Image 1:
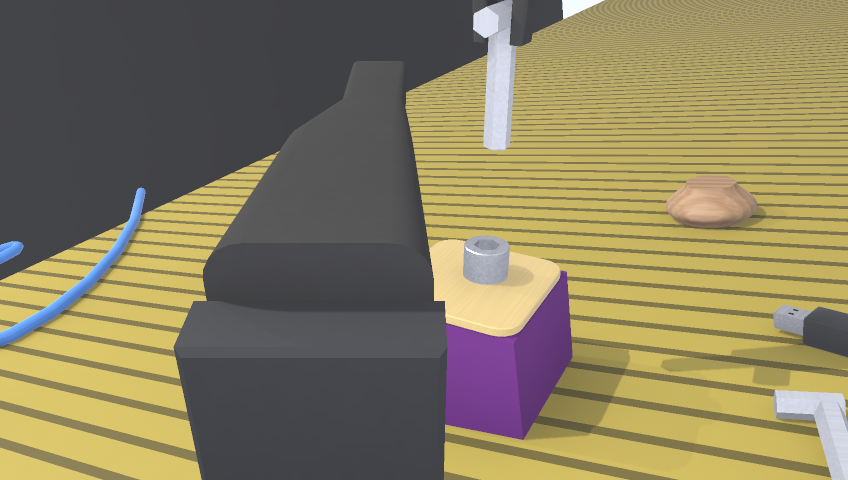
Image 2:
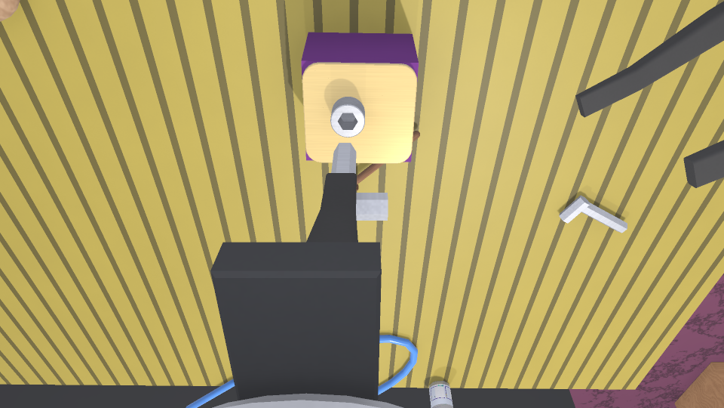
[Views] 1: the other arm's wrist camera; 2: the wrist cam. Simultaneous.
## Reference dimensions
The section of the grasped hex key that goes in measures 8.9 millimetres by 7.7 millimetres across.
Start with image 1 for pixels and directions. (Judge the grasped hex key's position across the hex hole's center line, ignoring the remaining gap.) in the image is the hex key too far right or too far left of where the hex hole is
too far right
